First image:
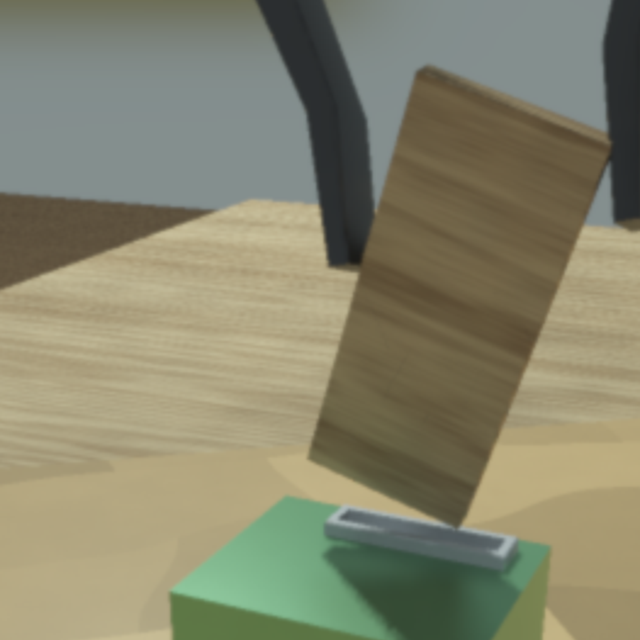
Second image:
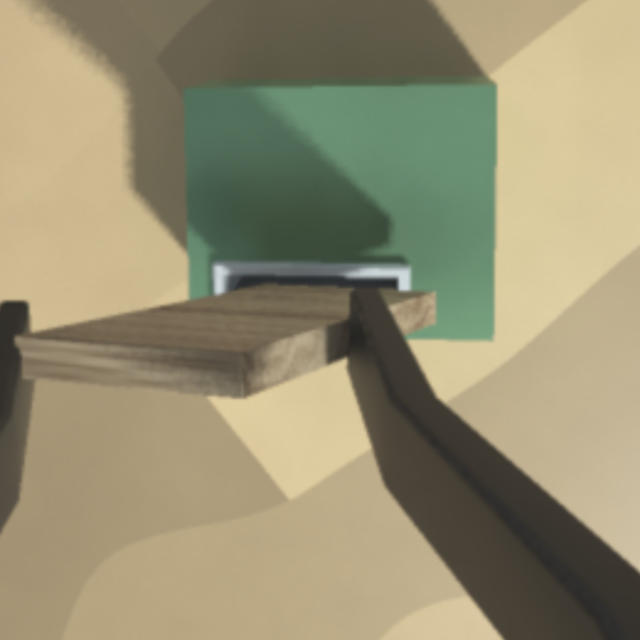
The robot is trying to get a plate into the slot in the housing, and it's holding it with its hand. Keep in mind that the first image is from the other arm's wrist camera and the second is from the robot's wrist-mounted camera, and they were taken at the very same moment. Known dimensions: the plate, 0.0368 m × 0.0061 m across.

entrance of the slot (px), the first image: (420,529)
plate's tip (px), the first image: (386,488)
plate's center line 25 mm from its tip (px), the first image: (418,394)
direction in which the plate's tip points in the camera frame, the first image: [-0.23, 0.76, 0.60]
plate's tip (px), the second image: (347,302)
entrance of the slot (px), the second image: (309,290)
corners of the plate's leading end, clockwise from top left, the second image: (265,284), (436,291), (436,322), (265,313)
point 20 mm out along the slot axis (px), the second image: (300,313)
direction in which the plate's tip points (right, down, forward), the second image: [0.47, -0.02, 0.88]
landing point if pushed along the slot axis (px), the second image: (350,293)
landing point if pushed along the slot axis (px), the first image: (385,521)
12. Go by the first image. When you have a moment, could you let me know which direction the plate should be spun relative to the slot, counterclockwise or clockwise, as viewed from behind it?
Clockwise
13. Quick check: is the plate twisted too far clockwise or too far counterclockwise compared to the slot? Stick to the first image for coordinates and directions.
counterclockwise
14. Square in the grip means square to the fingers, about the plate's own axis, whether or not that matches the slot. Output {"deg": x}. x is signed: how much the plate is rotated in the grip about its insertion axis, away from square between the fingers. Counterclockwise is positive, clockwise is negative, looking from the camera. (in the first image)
{"deg": -1.6}
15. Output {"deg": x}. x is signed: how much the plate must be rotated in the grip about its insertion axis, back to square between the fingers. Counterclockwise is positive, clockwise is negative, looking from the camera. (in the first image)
{"deg": 1.6}
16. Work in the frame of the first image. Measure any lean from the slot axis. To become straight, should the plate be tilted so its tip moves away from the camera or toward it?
It should be tilted so its tip moves toward the camera.
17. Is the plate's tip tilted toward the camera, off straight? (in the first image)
No.
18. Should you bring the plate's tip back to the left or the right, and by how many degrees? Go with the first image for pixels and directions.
The right, 14.0°
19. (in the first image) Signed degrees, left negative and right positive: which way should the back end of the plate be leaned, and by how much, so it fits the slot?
-14.0°
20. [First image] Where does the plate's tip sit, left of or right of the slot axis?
left
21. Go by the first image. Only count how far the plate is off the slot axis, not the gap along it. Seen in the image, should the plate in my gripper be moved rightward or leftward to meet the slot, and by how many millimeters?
Rightward, 7.8 mm
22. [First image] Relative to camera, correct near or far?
Near
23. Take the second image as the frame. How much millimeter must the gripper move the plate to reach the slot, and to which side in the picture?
8.4 mm to the left
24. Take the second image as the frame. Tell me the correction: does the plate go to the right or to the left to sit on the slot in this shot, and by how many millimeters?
To the left, 8.4 millimeters
